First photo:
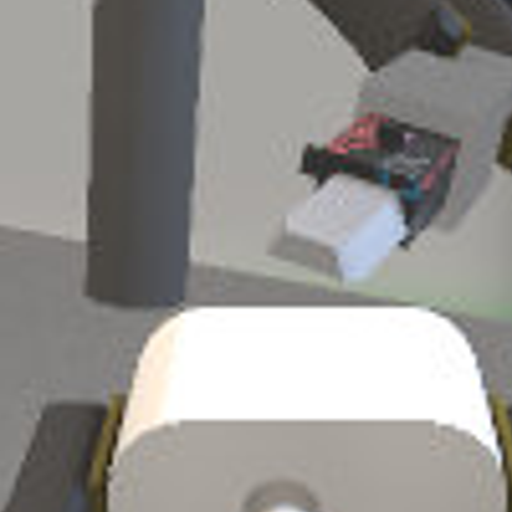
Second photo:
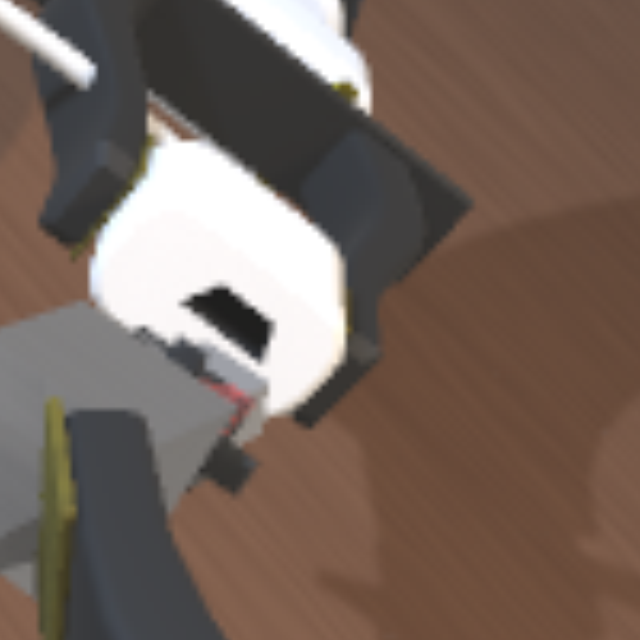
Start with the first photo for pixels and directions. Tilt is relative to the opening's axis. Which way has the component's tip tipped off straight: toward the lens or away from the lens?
Away from the lens, by 3°.
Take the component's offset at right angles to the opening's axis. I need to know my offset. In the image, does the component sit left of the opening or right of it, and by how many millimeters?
Right of it, 2 mm
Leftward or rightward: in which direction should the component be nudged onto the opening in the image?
Leftward
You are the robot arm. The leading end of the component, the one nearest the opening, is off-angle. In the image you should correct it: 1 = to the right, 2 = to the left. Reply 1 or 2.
1
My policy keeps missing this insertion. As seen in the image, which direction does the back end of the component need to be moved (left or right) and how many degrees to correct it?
Left, 23 degrees
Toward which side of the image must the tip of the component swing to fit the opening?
Right
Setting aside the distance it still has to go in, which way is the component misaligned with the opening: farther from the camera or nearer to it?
Nearer
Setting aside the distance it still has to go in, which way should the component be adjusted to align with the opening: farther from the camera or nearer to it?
Farther
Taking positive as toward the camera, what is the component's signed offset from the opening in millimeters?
+4 mm
